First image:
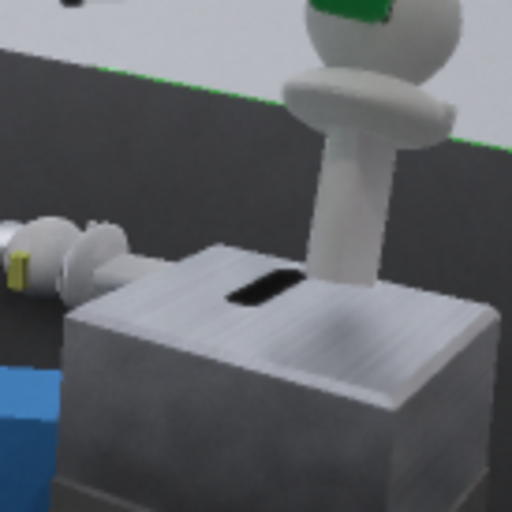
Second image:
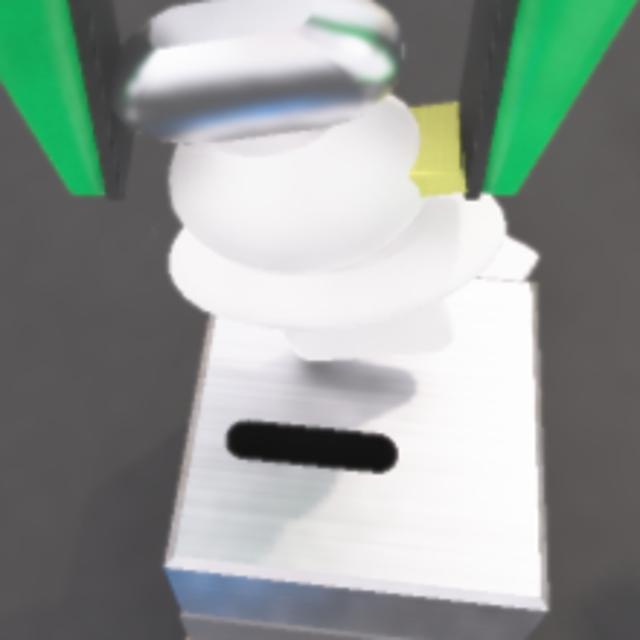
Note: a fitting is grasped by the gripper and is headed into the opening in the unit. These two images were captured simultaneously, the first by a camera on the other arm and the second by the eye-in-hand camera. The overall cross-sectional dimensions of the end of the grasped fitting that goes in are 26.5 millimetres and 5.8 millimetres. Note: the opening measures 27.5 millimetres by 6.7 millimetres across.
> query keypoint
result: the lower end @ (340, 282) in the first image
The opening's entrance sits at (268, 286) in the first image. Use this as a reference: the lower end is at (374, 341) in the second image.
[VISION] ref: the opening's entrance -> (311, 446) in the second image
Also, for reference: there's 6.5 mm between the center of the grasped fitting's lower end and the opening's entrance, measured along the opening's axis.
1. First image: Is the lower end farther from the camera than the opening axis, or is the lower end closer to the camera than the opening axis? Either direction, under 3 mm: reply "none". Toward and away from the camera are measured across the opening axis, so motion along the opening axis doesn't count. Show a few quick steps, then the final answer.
The first image: lower end at (340, 282), opening at (268, 286)
The second image: lower end at (374, 341), opening at (311, 446)
Let g be the gap along the axis, d the offset away from the first image's camera, and s the offset to the right in the first image
s ≈ 11.9 mm
In the first image it looks 2.1 mm out along the axis: 0.96 g + 0.29 d - 0.01 s = 2.1
In the second image it looks 9.8 mm across the axis (right is positive): -0.96 d - 0.28 s = 9.8
Solving: g = 6.4 mm, d = -13.7 mm
=> Closer
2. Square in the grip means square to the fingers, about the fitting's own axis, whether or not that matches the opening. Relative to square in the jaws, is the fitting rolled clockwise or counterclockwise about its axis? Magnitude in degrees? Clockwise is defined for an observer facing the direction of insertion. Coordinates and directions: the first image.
Clockwise, 4°
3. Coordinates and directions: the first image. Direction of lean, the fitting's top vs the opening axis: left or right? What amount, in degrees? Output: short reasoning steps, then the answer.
Lower end at (340, 282)
30 mm back along its center line: (368, 105)
If it were straight, that would be at (354, 104)
The difference has a component of 15.7 px right
At about 6.28 px/mm, that's 15.7 / 6.28 = 2.5 mm
Its top leans asin(2.5 / 30) = 5° that way, so its lower end points left
=> Right, 5°
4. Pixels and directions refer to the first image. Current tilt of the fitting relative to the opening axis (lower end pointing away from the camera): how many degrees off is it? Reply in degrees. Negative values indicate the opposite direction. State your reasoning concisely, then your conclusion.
If it were straight, the fitting would be seen about 74° from end-on
It's seen about 88° from end-on
Its top leans 88 - 74 = 14° farther from the camera, so its lower end points closer to the camera
=> -14
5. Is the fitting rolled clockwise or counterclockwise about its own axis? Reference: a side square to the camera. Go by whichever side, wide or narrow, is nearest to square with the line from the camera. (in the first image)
Clockwise
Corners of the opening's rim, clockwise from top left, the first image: (218, 299), (281, 266), (315, 274), (254, 308)
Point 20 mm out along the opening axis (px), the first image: (276, 177)
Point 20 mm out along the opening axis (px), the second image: (312, 392)
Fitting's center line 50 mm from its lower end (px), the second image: (288, 149)
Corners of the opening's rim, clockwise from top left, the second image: (229, 417), (398, 434), (396, 476), (223, 457)
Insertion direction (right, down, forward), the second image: [0.01, 0.58, 0.81]
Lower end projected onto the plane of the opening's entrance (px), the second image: (372, 359)
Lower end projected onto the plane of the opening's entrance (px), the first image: (337, 319)
